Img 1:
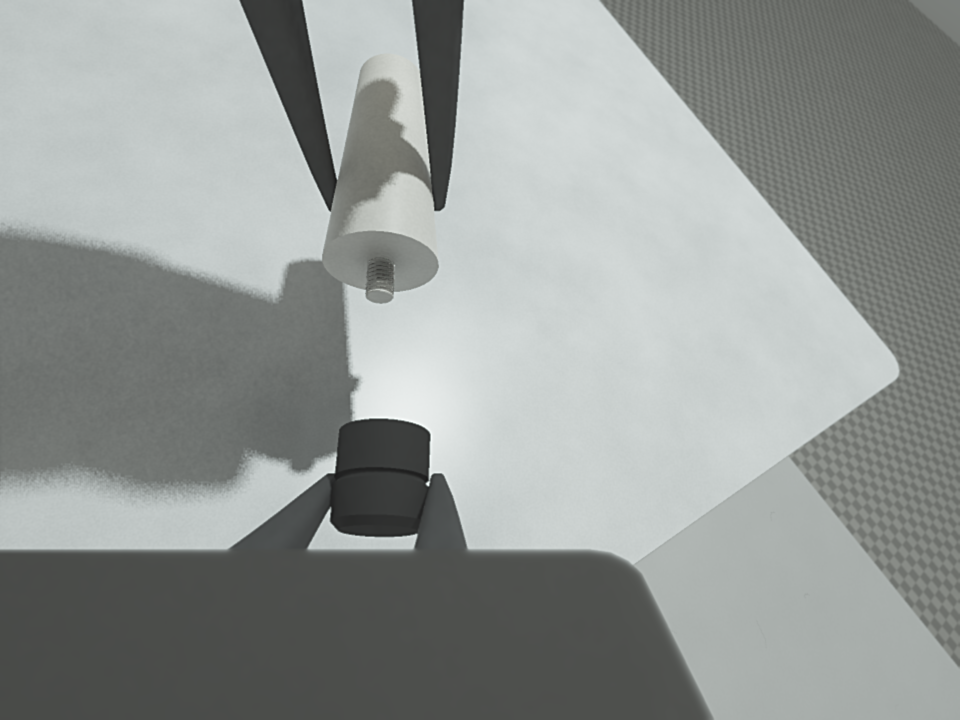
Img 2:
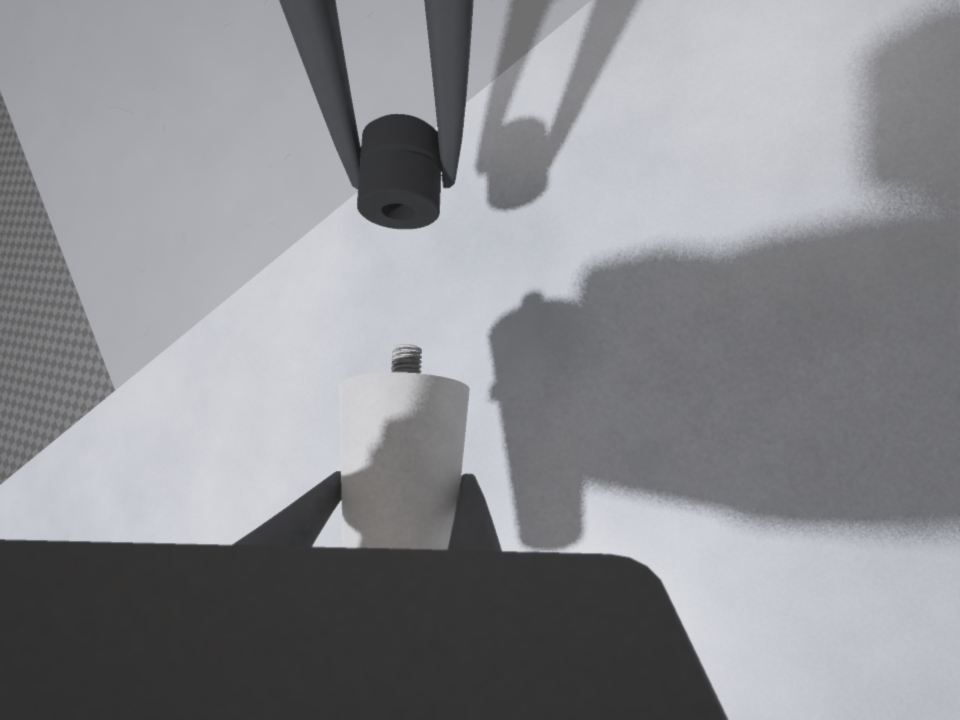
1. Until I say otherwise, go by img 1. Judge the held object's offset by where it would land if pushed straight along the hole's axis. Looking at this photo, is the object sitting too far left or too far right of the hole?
It's sitting too far left.

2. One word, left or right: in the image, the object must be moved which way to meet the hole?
right

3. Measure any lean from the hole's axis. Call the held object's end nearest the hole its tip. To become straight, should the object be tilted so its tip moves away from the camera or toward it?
It should be tilted so its tip moves toward the camera.

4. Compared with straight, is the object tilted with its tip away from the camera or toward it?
It's tilted with its tip away from the camera.
